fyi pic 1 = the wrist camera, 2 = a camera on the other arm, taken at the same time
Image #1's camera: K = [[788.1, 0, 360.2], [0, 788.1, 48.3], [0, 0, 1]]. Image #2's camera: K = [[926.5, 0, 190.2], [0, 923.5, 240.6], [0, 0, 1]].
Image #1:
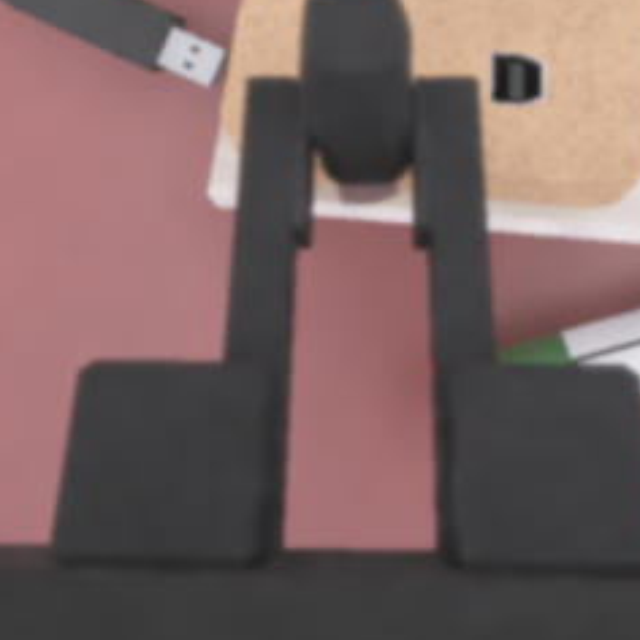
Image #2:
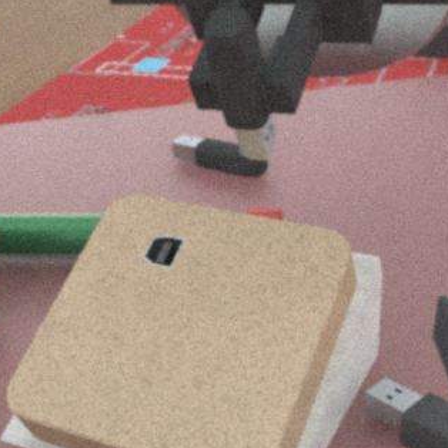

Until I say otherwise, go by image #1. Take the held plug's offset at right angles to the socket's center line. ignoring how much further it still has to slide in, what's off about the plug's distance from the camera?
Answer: it's too close

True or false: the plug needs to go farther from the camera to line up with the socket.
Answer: True

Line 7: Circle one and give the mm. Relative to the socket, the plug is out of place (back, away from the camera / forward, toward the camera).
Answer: Forward, toward the camera, 26 mm

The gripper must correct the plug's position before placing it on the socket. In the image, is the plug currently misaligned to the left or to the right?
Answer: To the left

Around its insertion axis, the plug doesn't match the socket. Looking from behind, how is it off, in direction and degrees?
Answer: Counter-clockwise by 5°
